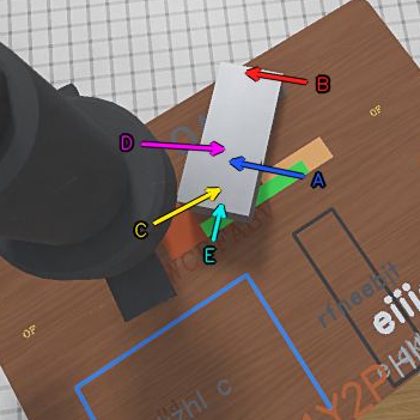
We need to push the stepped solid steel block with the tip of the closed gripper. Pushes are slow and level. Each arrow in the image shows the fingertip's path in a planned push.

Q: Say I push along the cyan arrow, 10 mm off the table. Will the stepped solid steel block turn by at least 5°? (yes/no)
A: no
